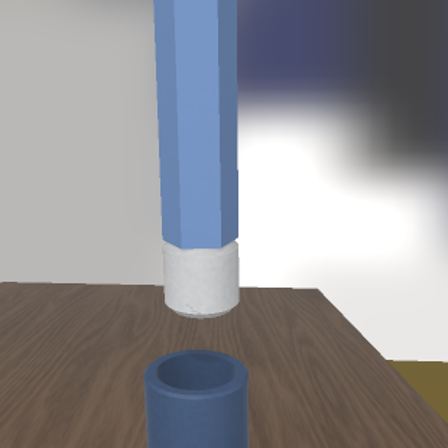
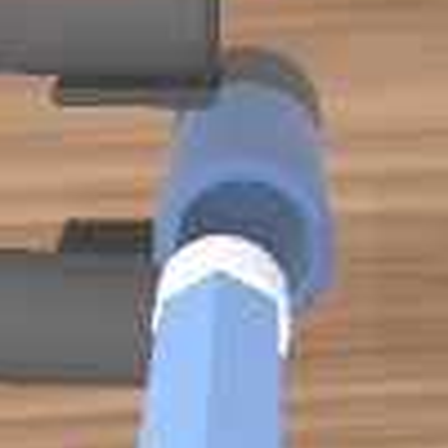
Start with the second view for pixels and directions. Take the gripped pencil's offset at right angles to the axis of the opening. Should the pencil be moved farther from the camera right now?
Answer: No
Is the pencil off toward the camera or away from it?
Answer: away
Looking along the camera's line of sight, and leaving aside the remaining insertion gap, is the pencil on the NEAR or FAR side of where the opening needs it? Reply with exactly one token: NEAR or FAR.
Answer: FAR
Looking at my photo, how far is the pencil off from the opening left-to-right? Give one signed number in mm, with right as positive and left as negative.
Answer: -1 mm
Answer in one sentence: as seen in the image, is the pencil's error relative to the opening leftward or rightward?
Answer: Its error is leftward.
